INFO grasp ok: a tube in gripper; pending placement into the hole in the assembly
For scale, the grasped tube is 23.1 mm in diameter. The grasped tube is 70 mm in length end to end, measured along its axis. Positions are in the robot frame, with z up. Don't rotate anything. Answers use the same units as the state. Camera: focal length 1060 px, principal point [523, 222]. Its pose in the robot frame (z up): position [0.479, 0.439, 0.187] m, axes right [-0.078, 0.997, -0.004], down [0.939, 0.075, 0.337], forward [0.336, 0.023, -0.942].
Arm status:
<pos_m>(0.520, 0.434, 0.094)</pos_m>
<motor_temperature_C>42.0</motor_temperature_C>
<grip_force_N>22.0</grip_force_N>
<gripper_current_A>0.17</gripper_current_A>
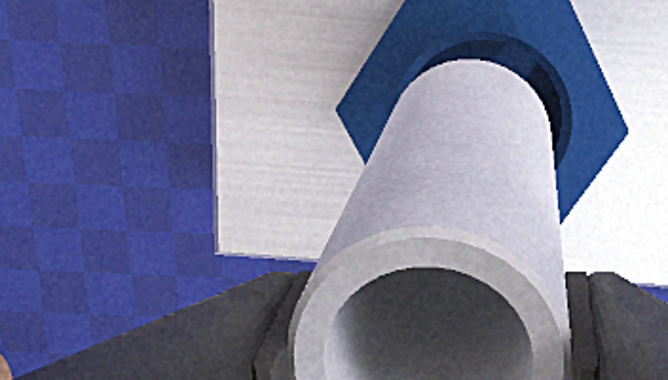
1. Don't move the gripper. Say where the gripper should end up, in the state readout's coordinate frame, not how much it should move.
(0.520, 0.434, 0.094)
